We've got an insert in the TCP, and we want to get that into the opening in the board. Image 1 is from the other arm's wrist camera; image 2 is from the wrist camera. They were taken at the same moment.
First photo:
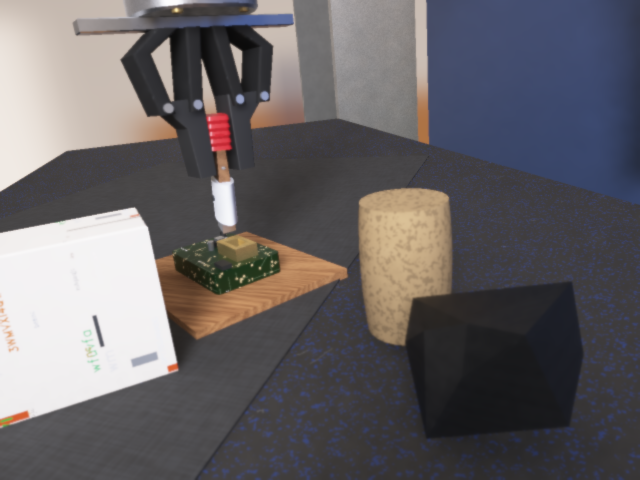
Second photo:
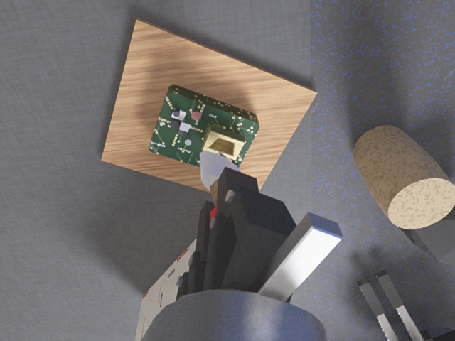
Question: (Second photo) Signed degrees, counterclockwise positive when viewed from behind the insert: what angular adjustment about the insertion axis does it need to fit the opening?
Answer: +17.9
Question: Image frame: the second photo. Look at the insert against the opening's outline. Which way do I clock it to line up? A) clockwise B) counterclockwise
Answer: B
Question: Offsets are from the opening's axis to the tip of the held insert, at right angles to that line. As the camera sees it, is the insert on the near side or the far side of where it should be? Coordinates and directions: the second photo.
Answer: the far side
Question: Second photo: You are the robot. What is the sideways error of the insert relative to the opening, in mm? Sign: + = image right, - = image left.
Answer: -1.8 mm
